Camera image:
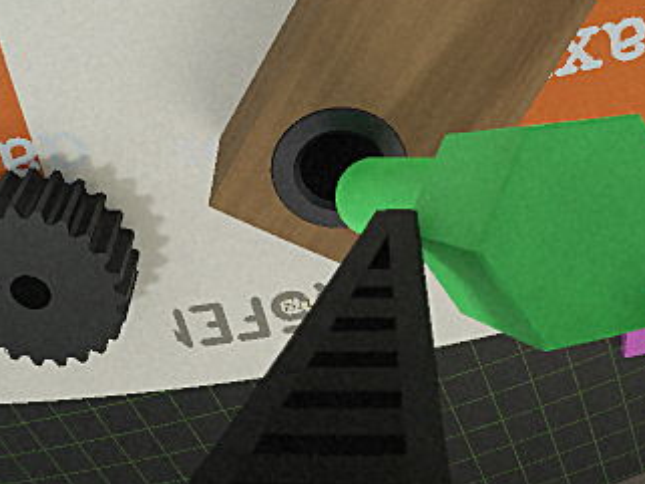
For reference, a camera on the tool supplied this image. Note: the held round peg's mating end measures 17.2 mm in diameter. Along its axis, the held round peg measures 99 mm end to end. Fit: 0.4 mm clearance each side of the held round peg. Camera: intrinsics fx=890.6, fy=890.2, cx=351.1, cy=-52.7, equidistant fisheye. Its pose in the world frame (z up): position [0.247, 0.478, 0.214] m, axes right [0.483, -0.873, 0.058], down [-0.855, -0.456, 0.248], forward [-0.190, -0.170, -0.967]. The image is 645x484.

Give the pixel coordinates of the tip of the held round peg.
(374, 196)
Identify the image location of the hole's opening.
(339, 171)
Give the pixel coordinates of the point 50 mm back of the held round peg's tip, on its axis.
(451, 210)
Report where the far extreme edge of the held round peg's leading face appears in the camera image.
(384, 234)
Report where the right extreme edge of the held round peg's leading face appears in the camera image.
(413, 191)
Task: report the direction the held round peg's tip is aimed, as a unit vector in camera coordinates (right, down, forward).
[-0.22, 0.23, 0.95]
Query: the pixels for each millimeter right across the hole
4.4
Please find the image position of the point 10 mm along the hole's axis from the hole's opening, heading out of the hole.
(341, 193)
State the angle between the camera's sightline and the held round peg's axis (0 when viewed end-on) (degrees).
14°
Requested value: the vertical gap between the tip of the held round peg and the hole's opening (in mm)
12.0 mm
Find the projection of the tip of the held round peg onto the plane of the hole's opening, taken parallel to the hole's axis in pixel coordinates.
(370, 170)
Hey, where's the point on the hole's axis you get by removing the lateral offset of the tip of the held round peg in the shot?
(342, 198)
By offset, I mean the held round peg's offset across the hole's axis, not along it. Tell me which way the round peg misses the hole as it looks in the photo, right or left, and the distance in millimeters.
Right, 6.9 millimeters
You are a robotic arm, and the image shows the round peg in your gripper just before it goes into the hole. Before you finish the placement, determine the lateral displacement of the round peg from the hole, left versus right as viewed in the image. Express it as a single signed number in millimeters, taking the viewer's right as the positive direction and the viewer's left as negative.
+6.9 mm
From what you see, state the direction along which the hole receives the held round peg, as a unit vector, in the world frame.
[0.00, 0.00, -1.00]
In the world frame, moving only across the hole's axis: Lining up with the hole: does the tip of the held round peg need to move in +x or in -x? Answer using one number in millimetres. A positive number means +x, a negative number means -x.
-3.4
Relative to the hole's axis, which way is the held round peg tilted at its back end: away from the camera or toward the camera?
toward
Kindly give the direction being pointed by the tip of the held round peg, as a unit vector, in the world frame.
[-0.48, -0.07, -0.87]
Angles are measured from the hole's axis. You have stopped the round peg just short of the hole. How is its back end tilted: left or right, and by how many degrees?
Right, 13°
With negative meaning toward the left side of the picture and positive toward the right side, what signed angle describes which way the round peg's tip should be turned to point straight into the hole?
+13°
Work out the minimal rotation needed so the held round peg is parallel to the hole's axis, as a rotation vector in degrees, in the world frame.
[4, -29, 0]
